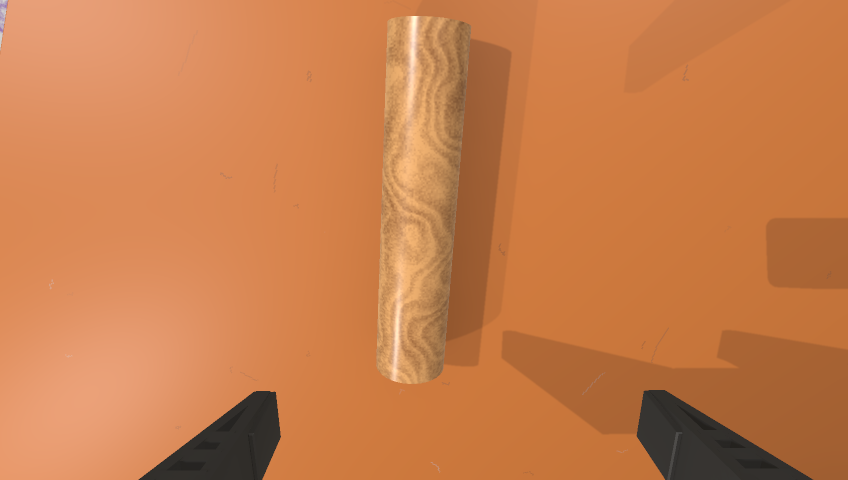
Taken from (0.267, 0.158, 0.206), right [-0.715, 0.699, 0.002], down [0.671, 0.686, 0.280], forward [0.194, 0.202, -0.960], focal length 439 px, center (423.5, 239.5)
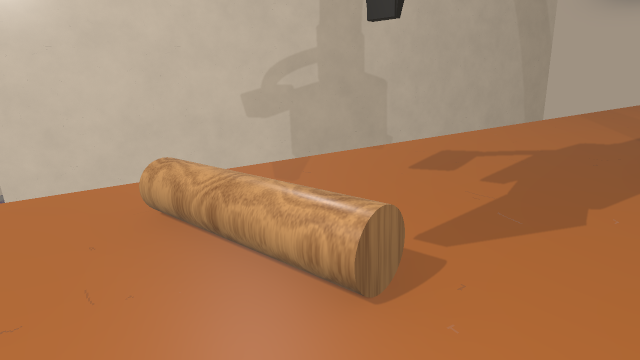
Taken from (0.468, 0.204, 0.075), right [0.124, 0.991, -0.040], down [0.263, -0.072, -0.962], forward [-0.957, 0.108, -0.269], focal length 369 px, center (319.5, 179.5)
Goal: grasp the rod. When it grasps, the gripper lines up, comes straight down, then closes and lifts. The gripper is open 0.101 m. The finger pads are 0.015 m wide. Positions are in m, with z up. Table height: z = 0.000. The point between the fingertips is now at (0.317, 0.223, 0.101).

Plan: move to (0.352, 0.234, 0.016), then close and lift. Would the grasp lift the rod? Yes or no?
Yes

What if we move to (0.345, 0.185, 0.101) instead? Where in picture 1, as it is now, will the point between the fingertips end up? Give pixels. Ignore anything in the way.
(290, 392)

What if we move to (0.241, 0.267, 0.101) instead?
(780, 343)
